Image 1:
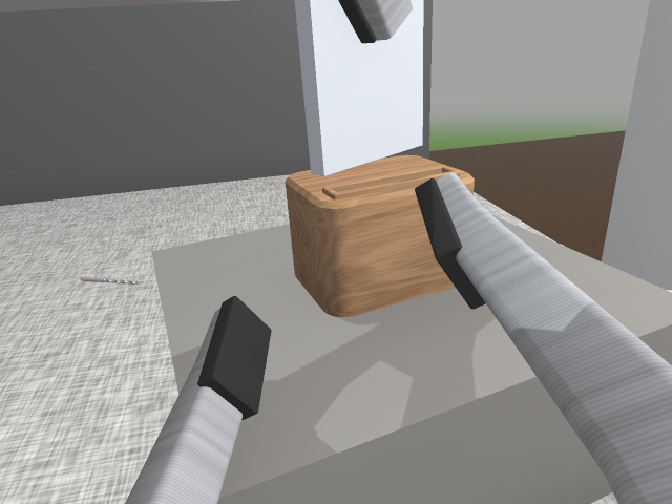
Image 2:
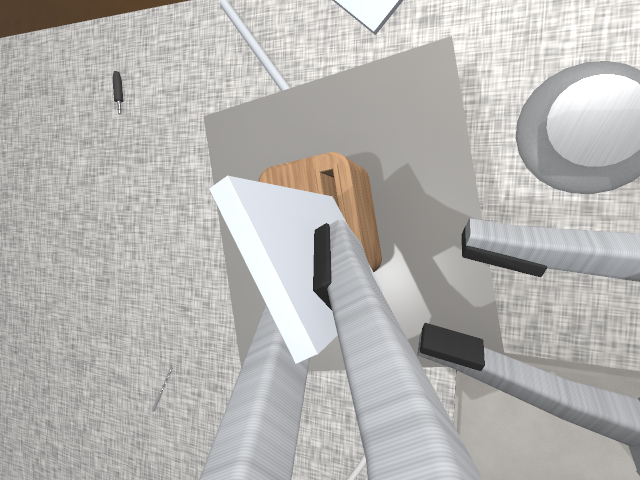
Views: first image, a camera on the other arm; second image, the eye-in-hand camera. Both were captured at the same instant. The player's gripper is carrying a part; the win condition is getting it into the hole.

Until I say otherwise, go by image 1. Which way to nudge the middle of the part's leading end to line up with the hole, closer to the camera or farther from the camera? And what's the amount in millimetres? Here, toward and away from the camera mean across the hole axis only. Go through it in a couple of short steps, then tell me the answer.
Image 1: tip at (371, 158), hole at (393, 178)
Image 2: tip at (351, 246), hole at (333, 219)
Let g be the gap along the axis, d the offset away from image 1's camera, and s the offset to the right in image 1
s ≈ -7.8 mm
In image 1 it looks 7.1 mm out along the axis: 0.96 g + 0.27 d + 0.01 s = 7.1
In image 2 it looks -9.1 mm out along the axis: 0.31 g + 0.92 d - 0.25 s = -9.1
Solving: g = 12.0 mm, d = -16.1 mm
=> farther, 16.1 mm

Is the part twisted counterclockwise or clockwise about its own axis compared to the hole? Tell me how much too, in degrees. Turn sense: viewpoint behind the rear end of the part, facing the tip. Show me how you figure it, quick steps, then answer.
Across its tip, its midline runs from (364, 157) to (378, 159)
Matched to the hole, that would run from (366, 156) to (375, 160)
So it's rolled about 20° counterclockwise
=> counterclockwise, 20°

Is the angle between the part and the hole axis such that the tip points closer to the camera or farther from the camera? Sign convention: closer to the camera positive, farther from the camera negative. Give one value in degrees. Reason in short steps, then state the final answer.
If it were straight, the part would be seen about 77° from end-on
It's seen about 76° from end-on
Its rear end leans 77 - 76 = 1° closer to the camera, so its tip points farther from the camera
=> -1
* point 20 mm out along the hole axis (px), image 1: (392, 126)
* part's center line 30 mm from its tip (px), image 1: (367, 66)
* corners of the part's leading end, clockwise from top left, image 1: (311, 173), (409, 143), (422, 145), (324, 177)
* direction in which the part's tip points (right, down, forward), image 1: [0.07, 0.91, 0.42]
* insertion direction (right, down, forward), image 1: [0.06, 0.91, 0.41]
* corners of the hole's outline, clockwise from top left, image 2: (319, 172), (332, 169), (347, 267), (334, 269)
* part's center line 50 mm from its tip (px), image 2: (313, 255)
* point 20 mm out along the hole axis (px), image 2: (319, 218)
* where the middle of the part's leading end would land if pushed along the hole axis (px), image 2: (358, 245)
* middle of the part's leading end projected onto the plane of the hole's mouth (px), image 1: (372, 191)

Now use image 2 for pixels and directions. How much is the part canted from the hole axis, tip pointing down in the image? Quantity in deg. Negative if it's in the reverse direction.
-1
